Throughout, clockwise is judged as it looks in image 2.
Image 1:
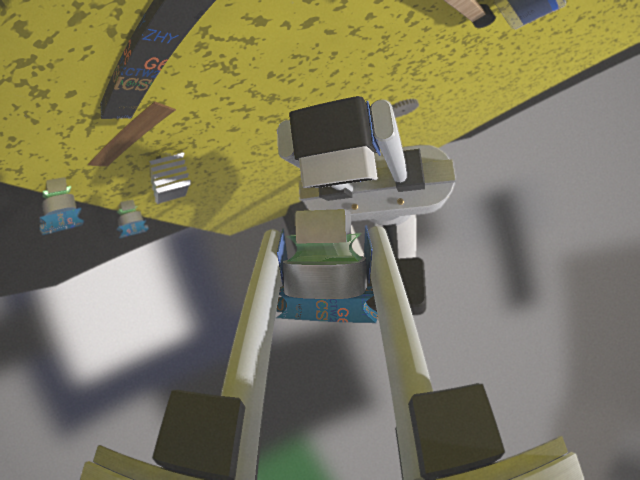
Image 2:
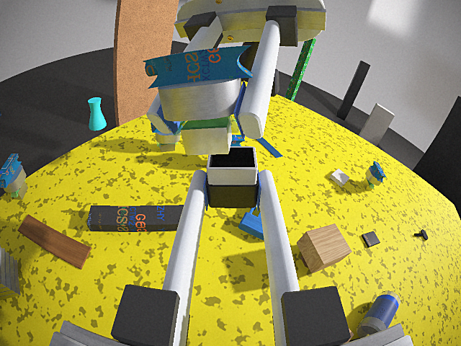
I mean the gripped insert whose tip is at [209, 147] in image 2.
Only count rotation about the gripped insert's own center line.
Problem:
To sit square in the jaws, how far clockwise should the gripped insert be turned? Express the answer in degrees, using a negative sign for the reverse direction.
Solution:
13.1
